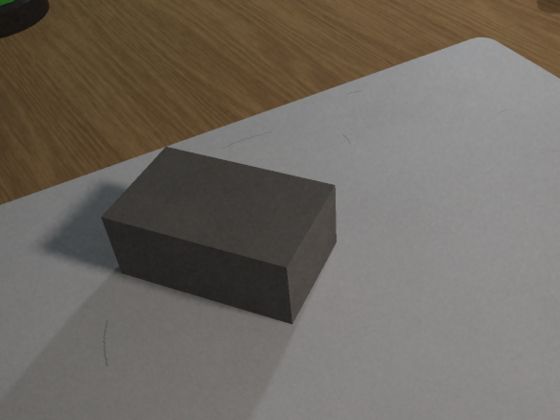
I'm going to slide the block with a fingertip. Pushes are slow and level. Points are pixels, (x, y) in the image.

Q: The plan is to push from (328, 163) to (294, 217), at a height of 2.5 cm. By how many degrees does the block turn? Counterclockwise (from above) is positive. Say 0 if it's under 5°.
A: -18
